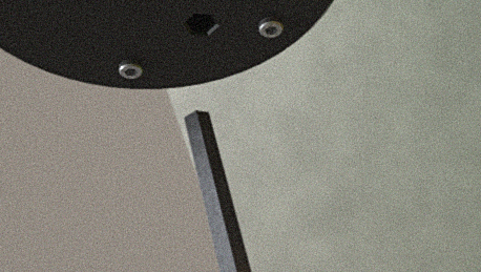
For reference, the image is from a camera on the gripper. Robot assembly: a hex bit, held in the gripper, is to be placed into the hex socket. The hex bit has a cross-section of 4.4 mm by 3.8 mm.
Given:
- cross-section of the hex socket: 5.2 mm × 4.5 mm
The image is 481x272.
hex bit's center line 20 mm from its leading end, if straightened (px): (200, 239)
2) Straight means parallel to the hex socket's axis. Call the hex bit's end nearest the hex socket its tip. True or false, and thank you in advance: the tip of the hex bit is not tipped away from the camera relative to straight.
False
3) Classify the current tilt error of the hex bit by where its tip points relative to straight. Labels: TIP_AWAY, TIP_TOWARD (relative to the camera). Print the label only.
TIP_AWAY
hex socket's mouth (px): (201, 24)
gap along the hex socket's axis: 18.8 mm
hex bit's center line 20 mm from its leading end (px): (225, 230)
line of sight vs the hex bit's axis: 52°
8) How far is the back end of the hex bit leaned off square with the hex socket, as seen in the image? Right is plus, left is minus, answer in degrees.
10°
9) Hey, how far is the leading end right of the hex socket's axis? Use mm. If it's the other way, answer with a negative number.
-1.2
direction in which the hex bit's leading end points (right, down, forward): [-0.27, -0.68, 0.69]
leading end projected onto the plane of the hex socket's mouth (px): (194, 26)
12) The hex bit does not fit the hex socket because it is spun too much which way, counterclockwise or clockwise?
clockwise
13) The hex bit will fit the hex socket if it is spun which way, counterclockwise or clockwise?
counterclockwise
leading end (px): (196, 117)
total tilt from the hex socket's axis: 11°
